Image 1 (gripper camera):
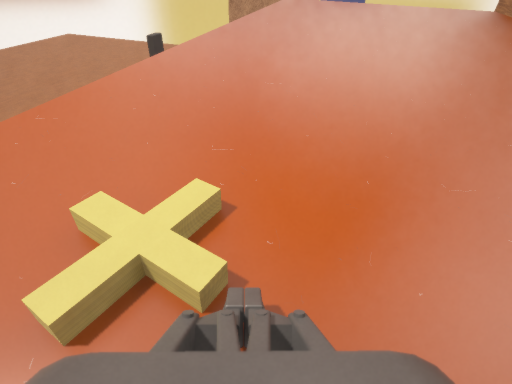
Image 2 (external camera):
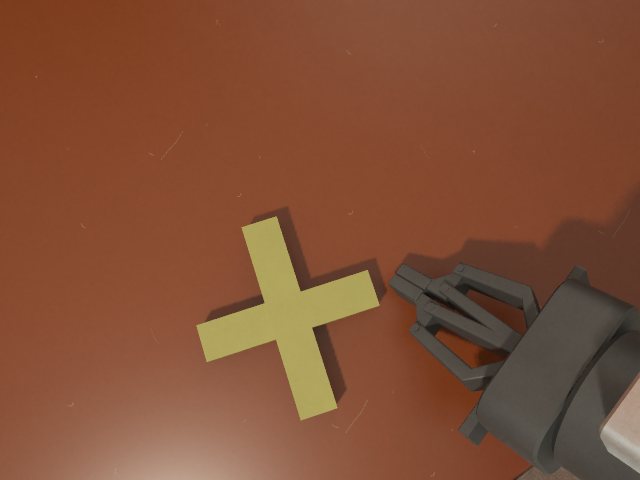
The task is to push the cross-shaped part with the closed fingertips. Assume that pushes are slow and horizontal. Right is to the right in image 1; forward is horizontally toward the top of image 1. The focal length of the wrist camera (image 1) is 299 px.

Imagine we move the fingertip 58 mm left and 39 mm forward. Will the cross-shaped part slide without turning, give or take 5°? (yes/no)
yes

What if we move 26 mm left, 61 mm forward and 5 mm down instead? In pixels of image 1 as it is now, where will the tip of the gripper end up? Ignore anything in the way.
[208, 227]
